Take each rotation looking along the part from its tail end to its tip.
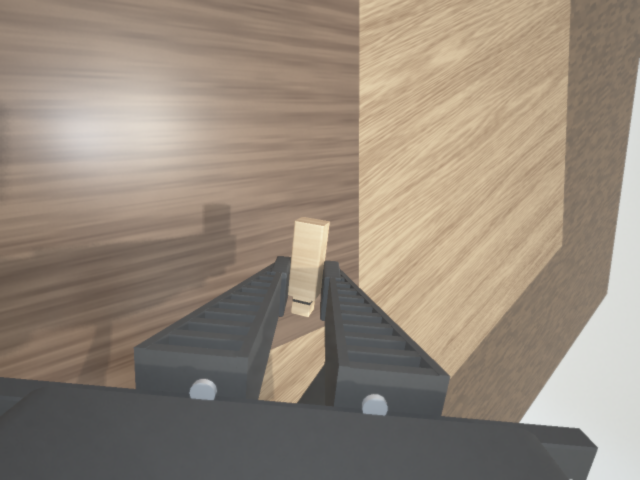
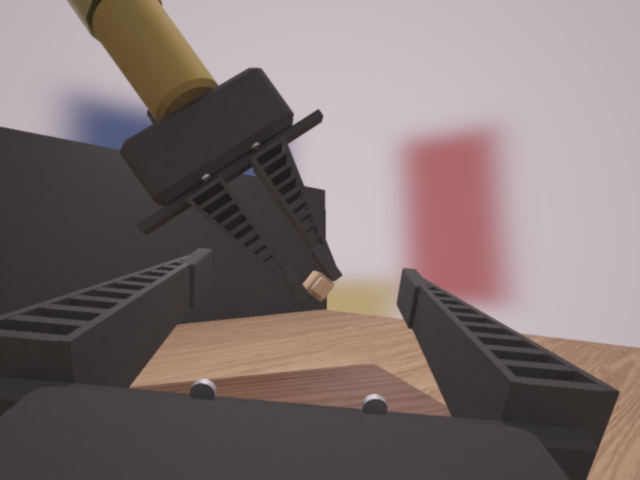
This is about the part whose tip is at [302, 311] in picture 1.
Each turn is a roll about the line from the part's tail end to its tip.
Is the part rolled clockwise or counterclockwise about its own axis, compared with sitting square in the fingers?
clockwise
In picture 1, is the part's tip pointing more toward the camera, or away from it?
away
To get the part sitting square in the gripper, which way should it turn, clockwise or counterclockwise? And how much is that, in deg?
15° counterclockwise
